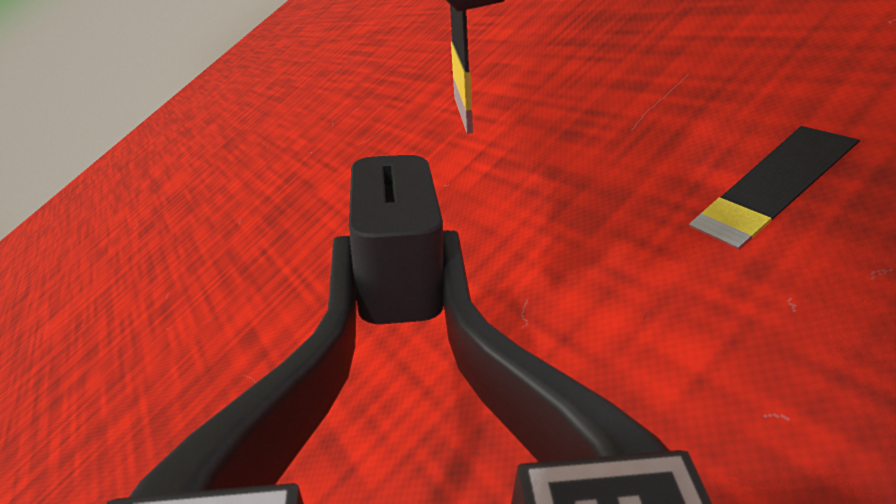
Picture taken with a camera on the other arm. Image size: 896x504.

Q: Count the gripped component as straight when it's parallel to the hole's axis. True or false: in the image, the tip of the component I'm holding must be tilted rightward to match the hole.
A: False

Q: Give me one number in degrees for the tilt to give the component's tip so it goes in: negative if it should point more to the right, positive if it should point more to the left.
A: +3.8°

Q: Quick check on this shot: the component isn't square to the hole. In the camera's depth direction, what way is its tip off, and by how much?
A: Away from the camera, 6.5°

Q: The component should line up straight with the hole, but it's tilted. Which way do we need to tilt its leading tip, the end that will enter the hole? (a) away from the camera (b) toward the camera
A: b

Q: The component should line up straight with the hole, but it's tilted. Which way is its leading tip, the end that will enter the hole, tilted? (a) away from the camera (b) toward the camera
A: a

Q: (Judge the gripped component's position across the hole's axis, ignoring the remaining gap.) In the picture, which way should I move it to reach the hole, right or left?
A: left

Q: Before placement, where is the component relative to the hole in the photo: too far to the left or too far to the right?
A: It's too far to the right.

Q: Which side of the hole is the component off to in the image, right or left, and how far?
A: Right, 12.9 mm

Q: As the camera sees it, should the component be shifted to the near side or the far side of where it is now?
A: the near side
